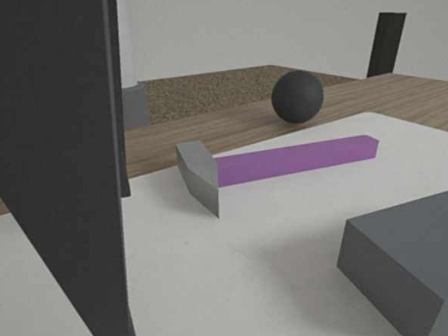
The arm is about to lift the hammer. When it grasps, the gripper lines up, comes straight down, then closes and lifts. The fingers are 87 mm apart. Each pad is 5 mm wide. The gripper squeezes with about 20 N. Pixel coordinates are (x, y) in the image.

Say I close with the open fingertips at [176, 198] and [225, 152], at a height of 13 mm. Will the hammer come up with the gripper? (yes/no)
yes
